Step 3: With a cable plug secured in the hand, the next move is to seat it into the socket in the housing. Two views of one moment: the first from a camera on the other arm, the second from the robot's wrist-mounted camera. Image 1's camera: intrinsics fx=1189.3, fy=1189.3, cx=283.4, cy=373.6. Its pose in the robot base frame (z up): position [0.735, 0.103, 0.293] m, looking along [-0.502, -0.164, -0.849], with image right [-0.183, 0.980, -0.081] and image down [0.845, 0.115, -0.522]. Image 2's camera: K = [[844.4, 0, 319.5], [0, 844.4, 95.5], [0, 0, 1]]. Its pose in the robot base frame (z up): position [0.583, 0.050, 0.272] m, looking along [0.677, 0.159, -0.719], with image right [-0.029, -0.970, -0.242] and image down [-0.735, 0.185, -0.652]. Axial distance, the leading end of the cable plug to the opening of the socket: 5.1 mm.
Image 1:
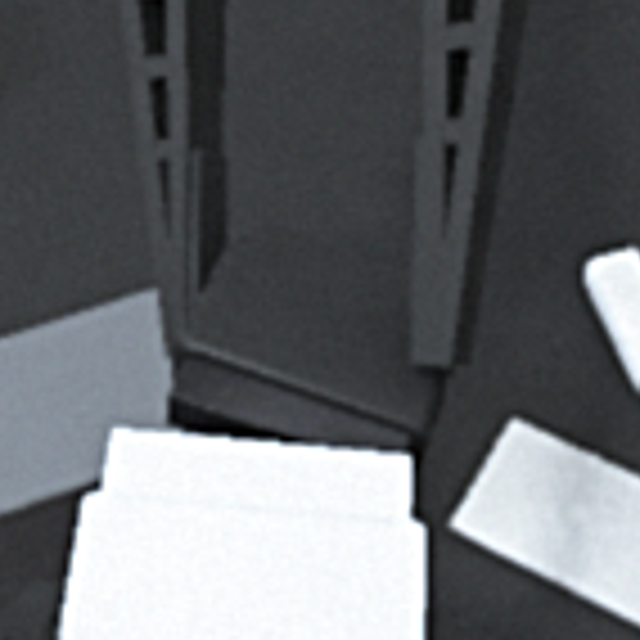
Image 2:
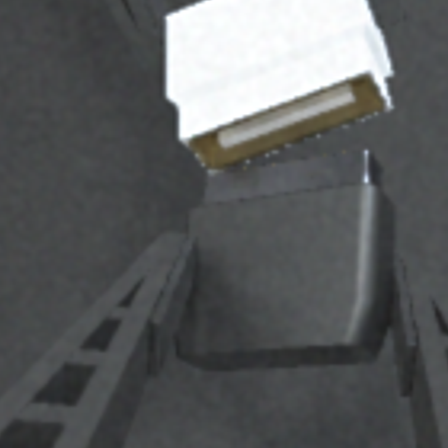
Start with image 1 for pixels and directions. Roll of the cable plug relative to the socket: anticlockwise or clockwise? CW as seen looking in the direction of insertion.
Anticlockwise
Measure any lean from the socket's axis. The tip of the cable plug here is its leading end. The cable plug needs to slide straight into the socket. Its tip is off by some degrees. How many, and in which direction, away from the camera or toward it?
7 degrees, toward the camera.
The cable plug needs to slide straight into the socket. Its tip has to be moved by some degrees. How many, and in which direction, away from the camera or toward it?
7 degrees, away from the camera.
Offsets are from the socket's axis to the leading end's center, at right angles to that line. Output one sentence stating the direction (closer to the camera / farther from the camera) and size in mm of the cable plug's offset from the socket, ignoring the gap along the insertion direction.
The cable plug is 5.8 mm farther from the camera.
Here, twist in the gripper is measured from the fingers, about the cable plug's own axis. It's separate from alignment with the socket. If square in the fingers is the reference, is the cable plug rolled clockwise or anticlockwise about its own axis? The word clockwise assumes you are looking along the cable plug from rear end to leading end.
Anticlockwise
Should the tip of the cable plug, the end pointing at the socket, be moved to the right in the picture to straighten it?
Yes
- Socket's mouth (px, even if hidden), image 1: (260, 465)
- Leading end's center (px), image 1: (278, 450)
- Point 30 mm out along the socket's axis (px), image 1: (280, 259)
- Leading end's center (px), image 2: (293, 171)
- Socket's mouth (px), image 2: (286, 124)
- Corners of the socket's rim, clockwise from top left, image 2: (193, 141), (365, 77), (380, 107), (214, 167)
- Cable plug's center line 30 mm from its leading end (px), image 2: (275, 350)
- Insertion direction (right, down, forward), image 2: [-0.13, -0.71, 0.69]
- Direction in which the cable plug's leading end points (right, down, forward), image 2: [0.07, -0.84, 0.54]
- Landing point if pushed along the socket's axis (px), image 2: (289, 148)
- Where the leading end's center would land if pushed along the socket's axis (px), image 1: (274, 488)
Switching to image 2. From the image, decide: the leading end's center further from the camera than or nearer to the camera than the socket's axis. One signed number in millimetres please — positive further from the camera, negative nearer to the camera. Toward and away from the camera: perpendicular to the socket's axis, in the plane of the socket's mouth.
+6.2
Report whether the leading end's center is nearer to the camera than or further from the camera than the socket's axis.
Further
